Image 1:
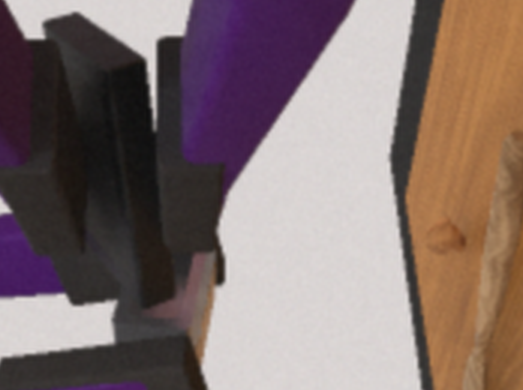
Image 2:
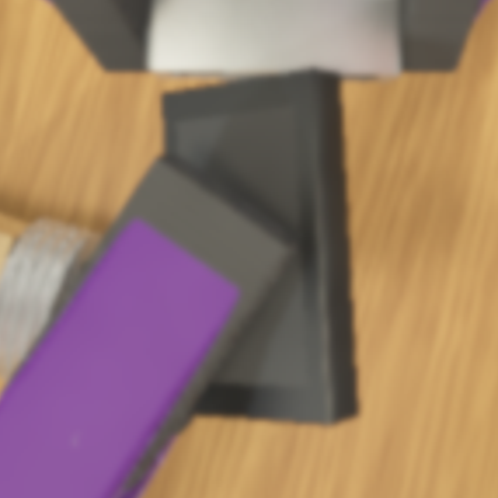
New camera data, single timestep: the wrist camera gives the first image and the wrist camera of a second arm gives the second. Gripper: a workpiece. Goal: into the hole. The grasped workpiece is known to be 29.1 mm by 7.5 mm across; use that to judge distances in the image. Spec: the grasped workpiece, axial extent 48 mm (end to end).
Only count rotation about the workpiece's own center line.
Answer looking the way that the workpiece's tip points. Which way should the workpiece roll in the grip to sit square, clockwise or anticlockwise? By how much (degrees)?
27.3 degrees clockwise
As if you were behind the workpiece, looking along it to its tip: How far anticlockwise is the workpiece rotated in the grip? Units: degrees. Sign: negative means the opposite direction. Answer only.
+27.3
